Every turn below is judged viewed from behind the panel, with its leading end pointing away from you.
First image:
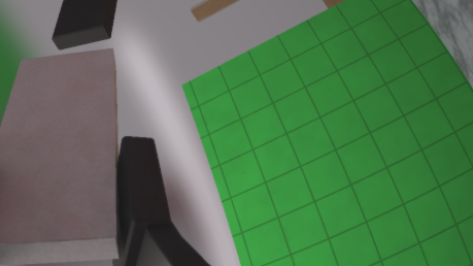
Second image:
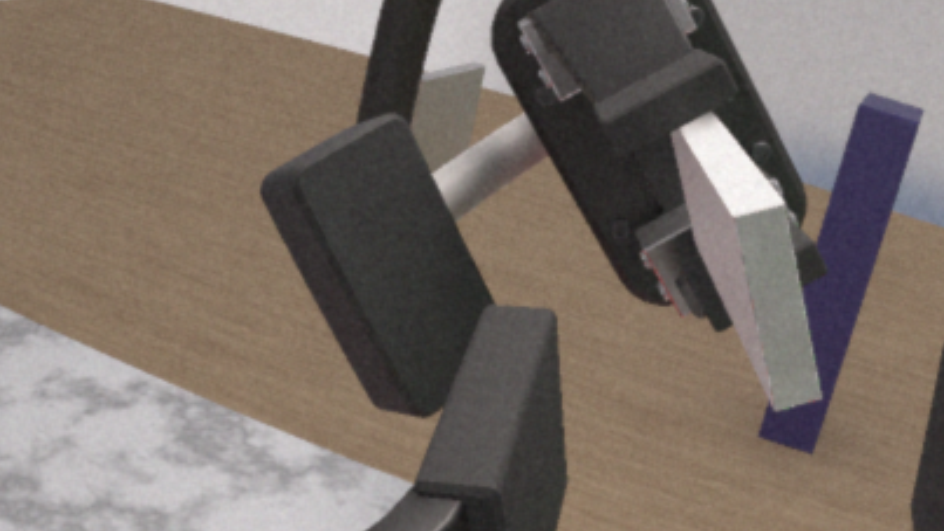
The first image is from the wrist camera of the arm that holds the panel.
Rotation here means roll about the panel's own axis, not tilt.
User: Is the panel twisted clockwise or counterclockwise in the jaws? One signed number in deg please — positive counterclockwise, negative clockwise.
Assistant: 14.6

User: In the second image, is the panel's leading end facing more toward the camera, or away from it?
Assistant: Toward

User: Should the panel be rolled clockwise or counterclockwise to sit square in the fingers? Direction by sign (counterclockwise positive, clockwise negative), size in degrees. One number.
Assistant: -14.6
